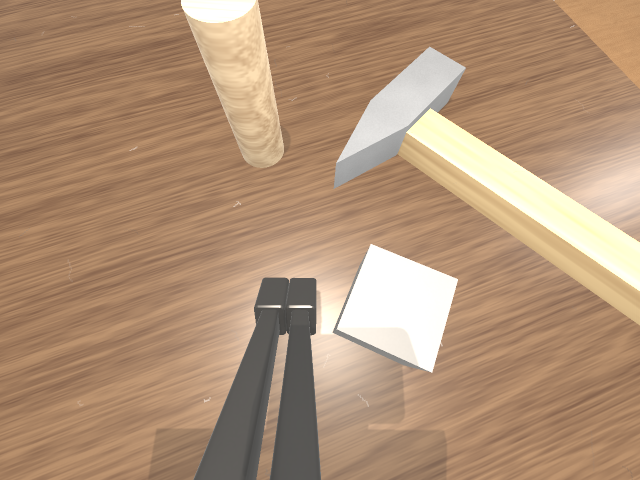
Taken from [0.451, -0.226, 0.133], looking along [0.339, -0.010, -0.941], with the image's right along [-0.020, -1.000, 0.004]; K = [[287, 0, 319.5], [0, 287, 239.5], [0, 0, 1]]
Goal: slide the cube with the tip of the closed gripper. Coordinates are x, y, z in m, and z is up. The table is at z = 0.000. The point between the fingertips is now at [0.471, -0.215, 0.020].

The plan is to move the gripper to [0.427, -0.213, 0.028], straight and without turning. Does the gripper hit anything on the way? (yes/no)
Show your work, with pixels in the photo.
Path of the gripper's tip: [290, 291] to [280, 425]
Height above the table: 0.020 m to 0.028 m
Nothing is in the way.
Answer: no

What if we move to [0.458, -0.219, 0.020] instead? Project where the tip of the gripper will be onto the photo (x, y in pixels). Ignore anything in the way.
[299, 325]

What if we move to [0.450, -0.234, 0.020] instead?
[341, 345]
